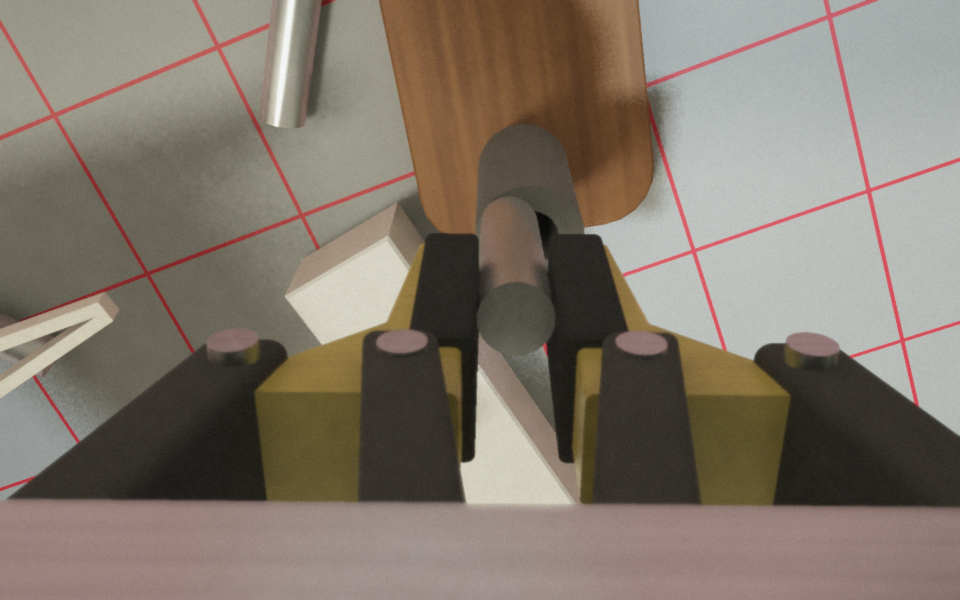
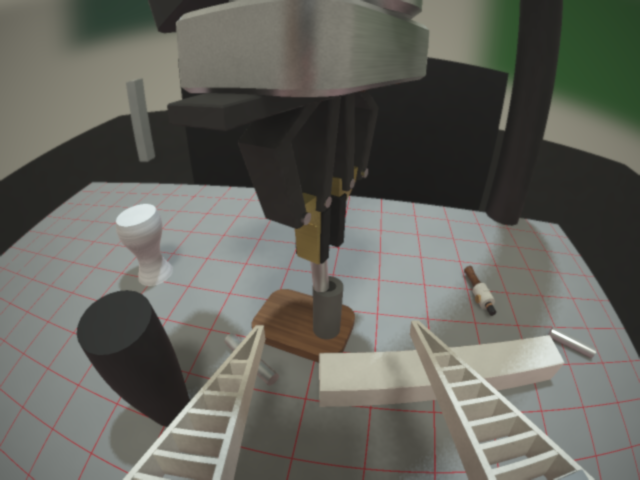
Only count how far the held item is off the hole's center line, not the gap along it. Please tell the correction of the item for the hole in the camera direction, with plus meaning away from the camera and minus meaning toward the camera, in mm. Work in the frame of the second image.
+1.6 mm
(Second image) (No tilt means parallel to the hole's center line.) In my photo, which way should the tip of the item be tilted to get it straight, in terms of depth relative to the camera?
Away from the camera
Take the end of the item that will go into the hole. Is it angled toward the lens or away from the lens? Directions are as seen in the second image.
Toward the lens
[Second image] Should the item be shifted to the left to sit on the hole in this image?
No
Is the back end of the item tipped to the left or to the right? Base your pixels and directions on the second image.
left
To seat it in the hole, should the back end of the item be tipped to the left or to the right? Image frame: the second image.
right
